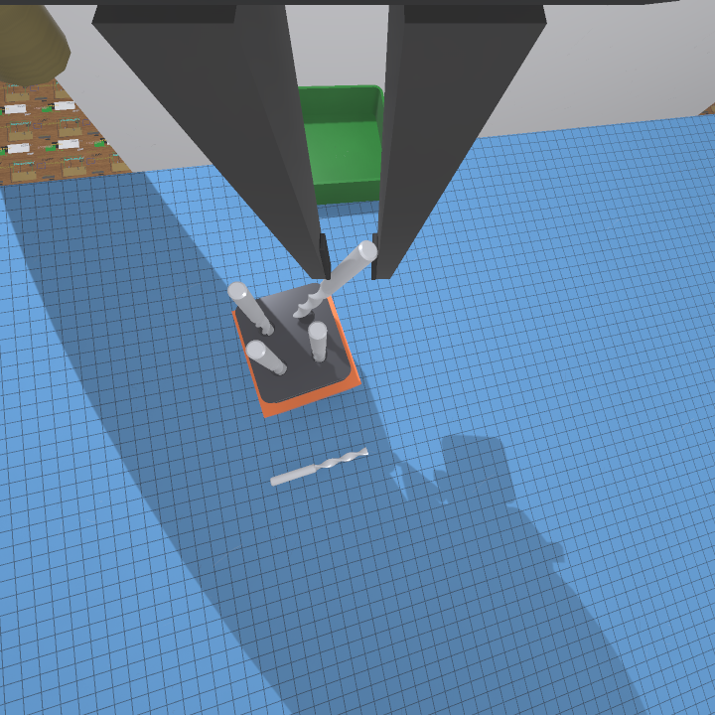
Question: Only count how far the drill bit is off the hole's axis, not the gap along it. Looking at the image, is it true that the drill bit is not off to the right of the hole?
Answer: Yes
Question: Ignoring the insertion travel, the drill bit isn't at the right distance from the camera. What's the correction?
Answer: Bring it closer to the camera.
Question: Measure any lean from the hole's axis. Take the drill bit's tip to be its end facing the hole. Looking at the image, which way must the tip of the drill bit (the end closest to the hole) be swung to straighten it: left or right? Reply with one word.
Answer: right
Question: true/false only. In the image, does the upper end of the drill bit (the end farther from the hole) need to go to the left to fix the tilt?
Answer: true
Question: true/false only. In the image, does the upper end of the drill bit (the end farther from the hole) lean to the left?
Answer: false
